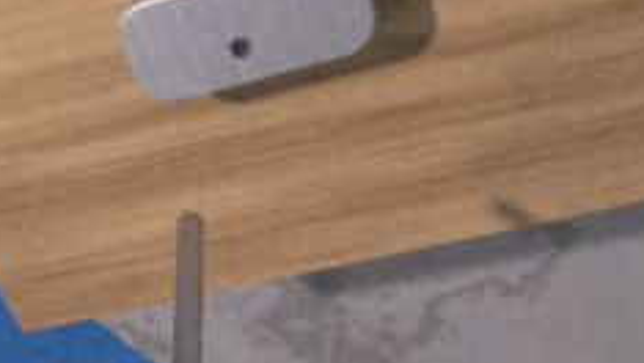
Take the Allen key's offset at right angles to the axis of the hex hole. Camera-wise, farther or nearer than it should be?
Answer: Farther
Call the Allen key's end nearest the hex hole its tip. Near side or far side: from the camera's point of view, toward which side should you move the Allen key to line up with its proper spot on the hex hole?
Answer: Near side
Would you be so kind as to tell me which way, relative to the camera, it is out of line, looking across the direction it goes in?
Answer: Away from the camera
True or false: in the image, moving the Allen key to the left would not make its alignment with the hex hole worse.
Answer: False
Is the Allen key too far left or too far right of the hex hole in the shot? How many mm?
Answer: Left, 4.4 mm
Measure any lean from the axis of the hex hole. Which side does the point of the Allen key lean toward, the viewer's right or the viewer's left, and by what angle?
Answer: The viewer's left, 4.8°
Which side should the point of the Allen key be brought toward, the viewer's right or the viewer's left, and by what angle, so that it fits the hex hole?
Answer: The viewer's right, 4.8°
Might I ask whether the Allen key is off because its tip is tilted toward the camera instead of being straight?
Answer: Yes
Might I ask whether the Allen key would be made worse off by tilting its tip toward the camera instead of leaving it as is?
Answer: Yes
